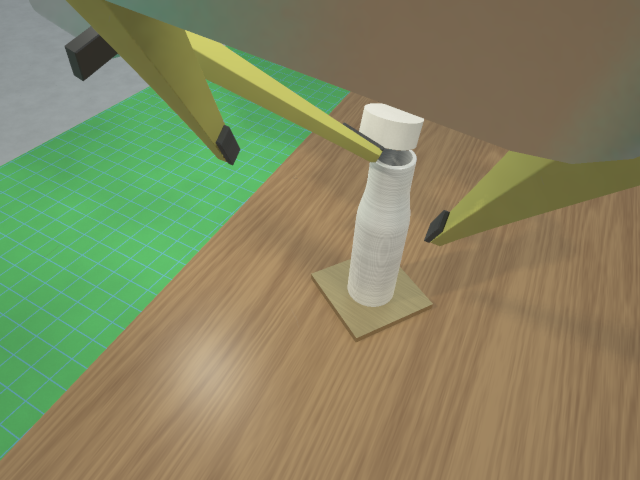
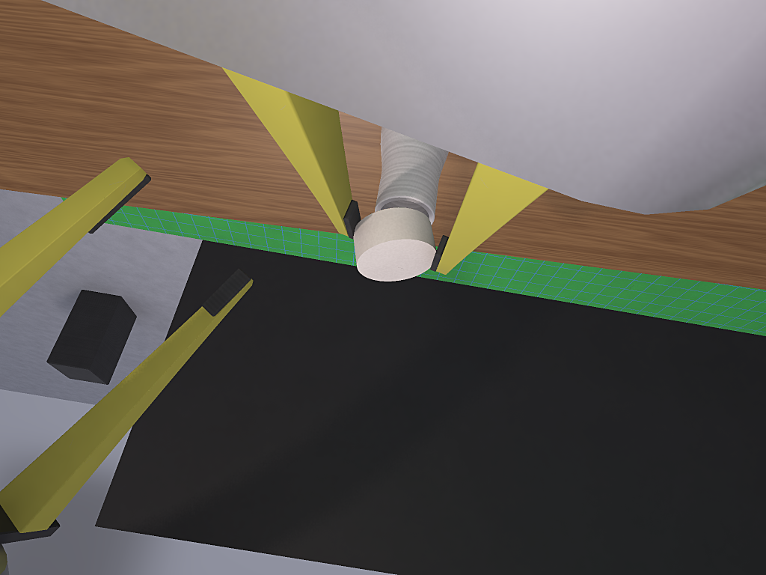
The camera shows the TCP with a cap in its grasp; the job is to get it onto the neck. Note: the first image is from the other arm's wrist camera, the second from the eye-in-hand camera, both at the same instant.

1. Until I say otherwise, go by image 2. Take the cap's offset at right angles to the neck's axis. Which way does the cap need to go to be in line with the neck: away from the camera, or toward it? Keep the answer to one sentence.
It needs to go away from the camera.
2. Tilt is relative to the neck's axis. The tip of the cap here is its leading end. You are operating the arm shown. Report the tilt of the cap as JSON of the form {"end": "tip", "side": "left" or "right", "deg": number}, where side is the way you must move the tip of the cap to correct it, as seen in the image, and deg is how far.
{"end": "tip", "side": "right", "deg": 15}
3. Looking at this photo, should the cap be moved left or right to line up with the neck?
It should be moved right.
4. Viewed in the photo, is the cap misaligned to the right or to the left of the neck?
Left
